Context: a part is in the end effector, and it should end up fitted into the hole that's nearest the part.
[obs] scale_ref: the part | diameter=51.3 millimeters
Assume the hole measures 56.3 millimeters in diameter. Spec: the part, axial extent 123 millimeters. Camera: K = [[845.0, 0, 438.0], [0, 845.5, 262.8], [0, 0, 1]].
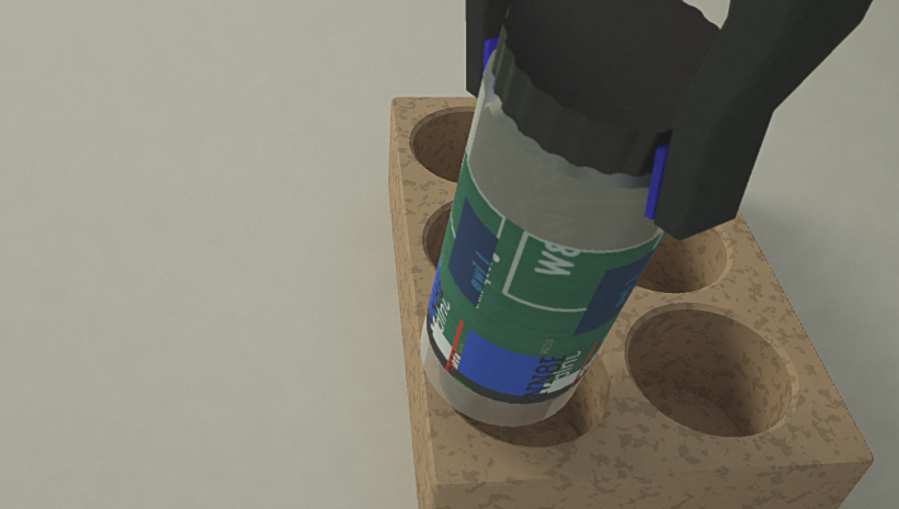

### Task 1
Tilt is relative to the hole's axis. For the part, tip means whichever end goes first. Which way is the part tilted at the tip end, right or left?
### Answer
Left

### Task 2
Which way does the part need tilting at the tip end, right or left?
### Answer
Right

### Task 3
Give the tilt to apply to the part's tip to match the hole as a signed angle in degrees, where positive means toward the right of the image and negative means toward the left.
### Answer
+6.3°

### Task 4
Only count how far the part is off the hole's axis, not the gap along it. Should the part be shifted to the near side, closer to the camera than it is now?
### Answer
No

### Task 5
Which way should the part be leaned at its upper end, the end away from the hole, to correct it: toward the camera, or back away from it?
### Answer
Back away from it

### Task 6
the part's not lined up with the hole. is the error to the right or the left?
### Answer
to the left

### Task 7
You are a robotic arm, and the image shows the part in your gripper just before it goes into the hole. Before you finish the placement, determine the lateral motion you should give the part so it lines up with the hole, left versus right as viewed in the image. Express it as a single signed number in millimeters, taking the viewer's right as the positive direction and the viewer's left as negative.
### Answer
+10.0 mm
